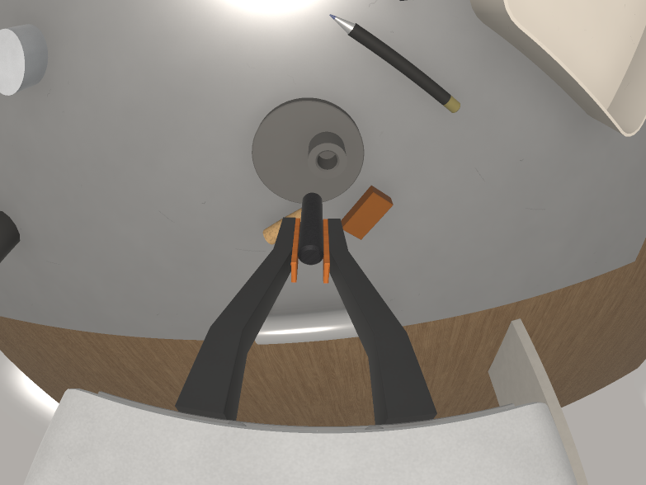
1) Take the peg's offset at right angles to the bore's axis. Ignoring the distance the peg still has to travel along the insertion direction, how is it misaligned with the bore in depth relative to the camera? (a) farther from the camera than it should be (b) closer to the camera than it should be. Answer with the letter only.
a

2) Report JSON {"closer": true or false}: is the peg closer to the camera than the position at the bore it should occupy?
{"closer": false}

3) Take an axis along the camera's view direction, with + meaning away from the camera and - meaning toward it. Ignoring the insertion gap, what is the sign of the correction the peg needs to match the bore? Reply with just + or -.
-

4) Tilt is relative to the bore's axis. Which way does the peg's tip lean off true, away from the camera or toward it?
Away

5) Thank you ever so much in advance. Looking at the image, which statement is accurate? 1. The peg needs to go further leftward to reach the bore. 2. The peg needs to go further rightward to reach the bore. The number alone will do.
2

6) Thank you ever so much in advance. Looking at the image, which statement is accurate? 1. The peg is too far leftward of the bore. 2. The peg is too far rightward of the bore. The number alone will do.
1

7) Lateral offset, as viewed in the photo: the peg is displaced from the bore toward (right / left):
Left
